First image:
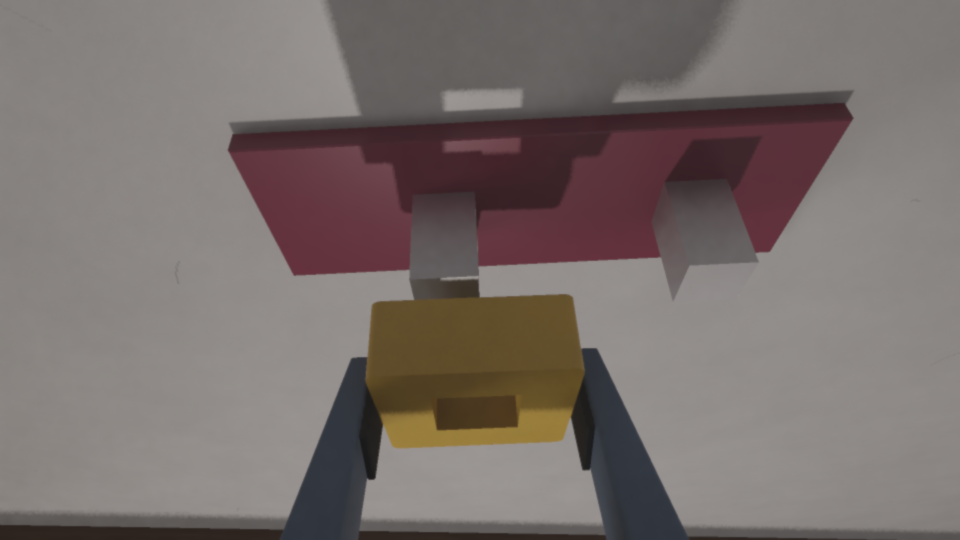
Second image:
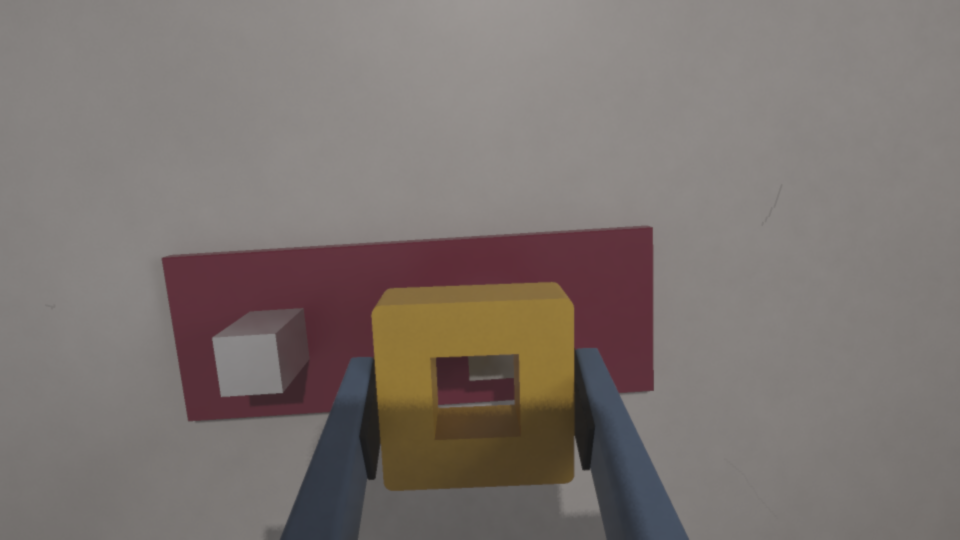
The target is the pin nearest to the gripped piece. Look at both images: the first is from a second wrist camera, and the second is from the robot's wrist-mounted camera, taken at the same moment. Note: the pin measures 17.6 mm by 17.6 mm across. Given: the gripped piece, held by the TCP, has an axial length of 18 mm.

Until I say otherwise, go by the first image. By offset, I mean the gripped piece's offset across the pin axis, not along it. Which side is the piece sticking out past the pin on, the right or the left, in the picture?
right
